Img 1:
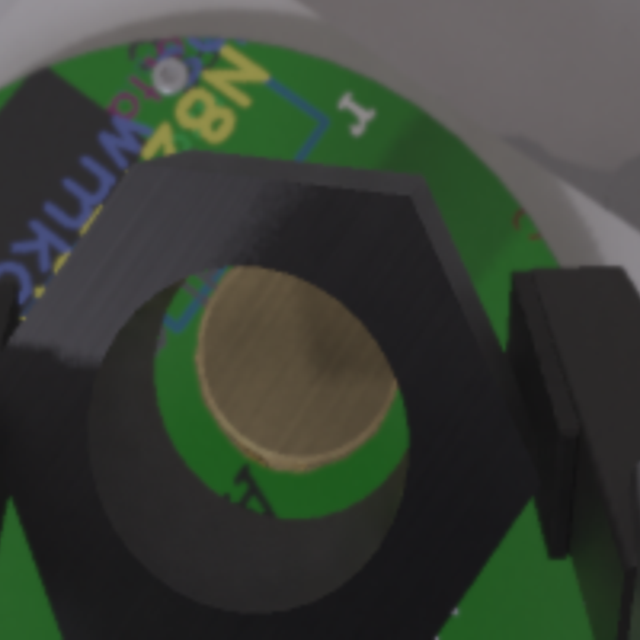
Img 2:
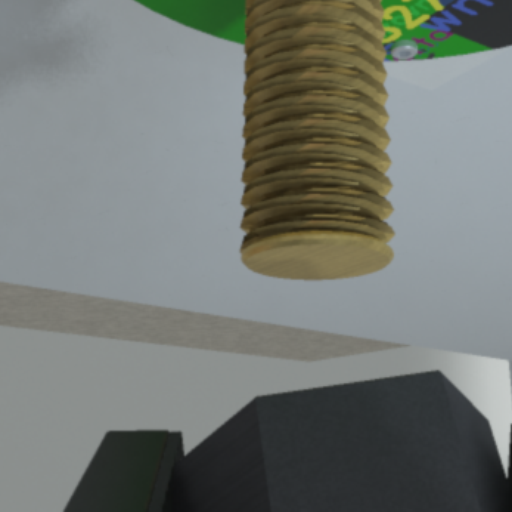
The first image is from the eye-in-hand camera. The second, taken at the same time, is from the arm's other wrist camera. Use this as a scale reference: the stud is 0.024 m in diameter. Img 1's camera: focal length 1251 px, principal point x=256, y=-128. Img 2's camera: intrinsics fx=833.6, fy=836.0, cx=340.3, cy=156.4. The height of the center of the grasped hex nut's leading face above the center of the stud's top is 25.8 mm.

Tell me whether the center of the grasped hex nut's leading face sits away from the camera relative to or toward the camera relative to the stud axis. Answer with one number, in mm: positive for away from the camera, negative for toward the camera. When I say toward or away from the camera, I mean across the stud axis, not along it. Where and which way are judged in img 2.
-4
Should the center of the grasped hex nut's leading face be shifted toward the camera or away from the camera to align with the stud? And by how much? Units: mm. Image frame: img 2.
4 mm away
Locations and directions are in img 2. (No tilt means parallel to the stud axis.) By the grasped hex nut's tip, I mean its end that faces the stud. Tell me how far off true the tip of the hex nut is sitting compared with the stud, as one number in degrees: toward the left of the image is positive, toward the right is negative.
10°
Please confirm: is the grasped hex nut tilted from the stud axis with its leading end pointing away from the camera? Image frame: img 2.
Yes
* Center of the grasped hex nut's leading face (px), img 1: x=286, y=373
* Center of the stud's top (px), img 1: x=299, y=349
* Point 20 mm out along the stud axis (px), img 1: x=303, y=329
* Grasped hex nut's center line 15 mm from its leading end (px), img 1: x=256, y=417
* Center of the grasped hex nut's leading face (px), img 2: x=333, y=442
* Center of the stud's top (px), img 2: x=317, y=263
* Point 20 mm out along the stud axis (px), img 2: x=319, y=401
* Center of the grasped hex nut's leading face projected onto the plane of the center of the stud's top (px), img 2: x=329, y=255
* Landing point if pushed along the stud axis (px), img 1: x=283, y=392
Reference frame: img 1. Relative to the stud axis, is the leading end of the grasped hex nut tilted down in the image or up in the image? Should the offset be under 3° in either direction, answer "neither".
Up
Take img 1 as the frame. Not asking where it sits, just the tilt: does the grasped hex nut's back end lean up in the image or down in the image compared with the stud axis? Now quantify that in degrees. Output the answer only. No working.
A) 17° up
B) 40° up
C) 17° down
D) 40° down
C
